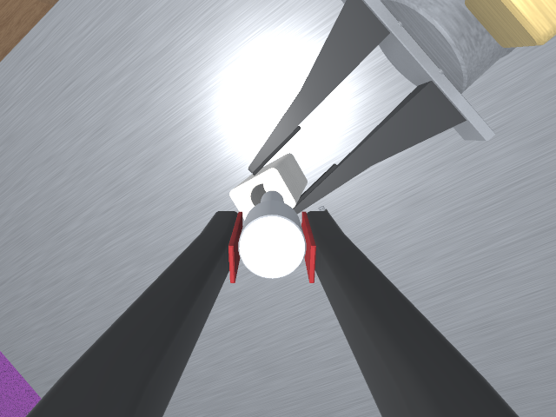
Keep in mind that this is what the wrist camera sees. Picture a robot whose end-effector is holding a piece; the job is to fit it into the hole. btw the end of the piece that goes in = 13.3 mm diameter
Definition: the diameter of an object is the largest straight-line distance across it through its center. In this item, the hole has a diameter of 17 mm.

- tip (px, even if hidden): [272, 201]
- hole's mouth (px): [264, 197]
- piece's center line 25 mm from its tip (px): [272, 212]
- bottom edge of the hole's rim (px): [264, 211]
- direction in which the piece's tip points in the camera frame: [0.00, -0.23, 0.97]
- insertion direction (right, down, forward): [0.24, -0.32, 0.91]
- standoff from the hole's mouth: 3.1 mm
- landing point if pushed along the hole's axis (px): [273, 199]
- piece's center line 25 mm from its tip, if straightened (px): [260, 216]
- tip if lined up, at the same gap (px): [262, 199]

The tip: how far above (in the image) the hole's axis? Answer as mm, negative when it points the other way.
-0.6

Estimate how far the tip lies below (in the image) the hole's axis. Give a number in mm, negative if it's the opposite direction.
0.6

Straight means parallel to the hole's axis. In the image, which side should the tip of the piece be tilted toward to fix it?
Right

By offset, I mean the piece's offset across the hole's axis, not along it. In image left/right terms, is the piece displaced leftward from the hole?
No

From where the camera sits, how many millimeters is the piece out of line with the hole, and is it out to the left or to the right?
5.9 mm, to the right

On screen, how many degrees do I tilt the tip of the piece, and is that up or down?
6.0°, up

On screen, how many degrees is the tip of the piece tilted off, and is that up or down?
6.0°, down
